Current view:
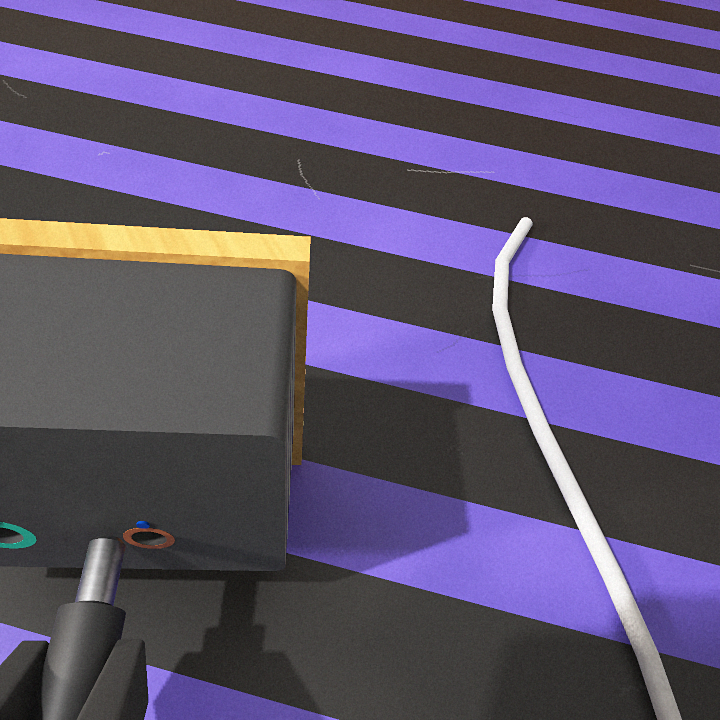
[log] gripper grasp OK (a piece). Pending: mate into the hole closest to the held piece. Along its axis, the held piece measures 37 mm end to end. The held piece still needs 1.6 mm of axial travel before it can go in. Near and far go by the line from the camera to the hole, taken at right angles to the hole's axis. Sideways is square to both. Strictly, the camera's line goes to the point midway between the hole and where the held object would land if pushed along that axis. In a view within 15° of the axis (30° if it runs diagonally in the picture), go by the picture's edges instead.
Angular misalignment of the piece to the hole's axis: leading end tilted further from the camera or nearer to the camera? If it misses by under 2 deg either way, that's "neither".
nearer

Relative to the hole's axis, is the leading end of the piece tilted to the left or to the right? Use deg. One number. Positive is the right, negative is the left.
-1
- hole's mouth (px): [149, 538]
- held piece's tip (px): [108, 539]
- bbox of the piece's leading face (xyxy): [96, 535, 121, 543]
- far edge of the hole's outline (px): [147, 544]
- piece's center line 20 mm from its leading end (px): [77, 677]
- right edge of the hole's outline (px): [166, 540]
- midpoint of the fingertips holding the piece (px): [85, 673]
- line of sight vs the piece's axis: 71 deg
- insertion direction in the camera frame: [-0.02, -0.78, 0.63]
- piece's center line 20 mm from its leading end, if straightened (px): [75, 675]
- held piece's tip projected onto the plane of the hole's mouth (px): [111, 530]
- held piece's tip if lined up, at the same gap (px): [147, 547]
